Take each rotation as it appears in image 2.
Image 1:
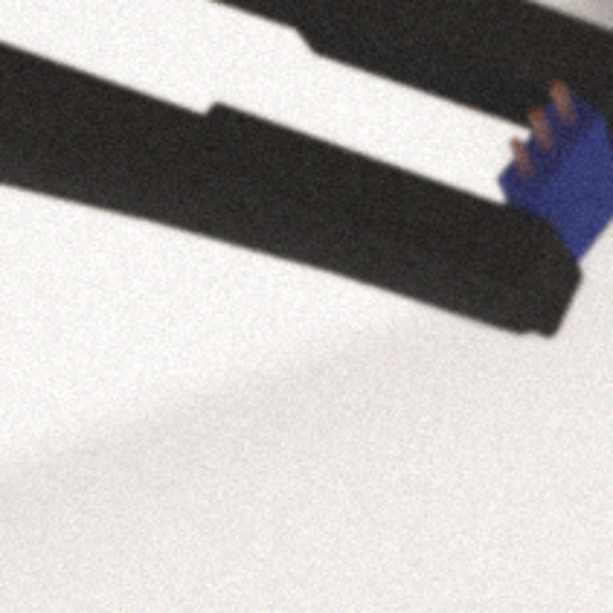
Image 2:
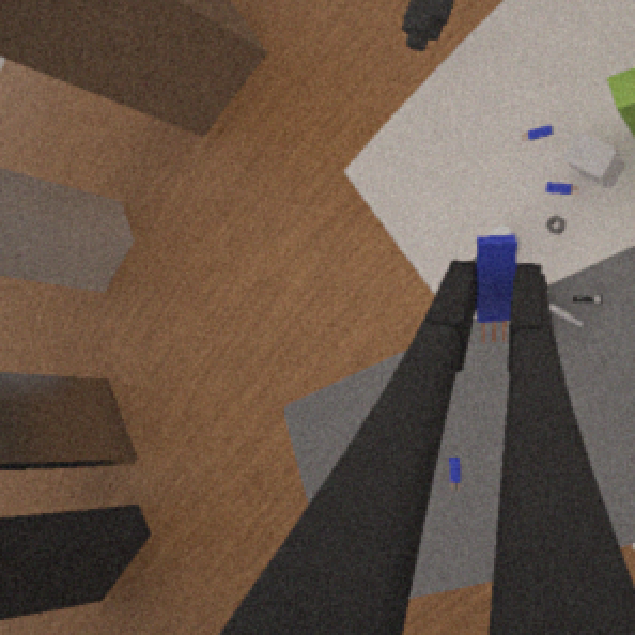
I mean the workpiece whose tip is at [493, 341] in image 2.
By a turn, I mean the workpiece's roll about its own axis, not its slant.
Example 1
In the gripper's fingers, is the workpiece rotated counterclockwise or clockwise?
Counterclockwise

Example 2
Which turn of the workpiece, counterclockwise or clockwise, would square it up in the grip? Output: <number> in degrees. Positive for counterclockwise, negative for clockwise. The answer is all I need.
-13
